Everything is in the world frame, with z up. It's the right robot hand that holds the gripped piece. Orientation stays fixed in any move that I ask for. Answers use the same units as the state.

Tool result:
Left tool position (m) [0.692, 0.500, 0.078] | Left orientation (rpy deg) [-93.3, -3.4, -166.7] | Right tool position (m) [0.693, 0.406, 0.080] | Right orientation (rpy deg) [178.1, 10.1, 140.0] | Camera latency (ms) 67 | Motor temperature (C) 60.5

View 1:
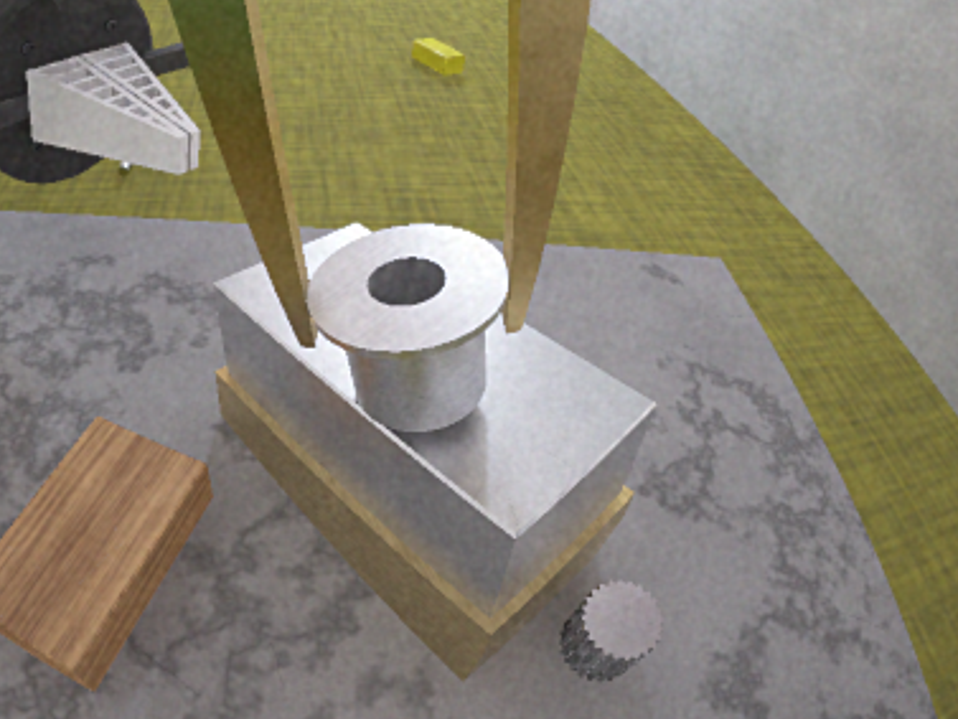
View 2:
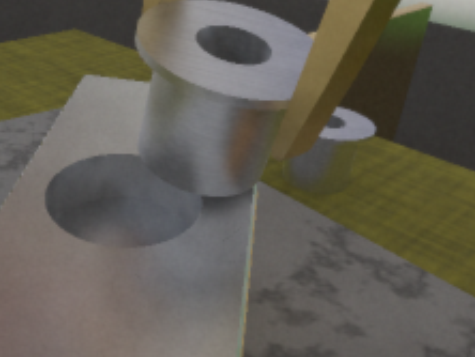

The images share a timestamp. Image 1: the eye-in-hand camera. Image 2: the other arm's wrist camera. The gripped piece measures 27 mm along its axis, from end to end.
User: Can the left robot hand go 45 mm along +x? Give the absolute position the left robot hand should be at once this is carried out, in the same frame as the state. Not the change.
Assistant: [0.737, 0.500, 0.078]
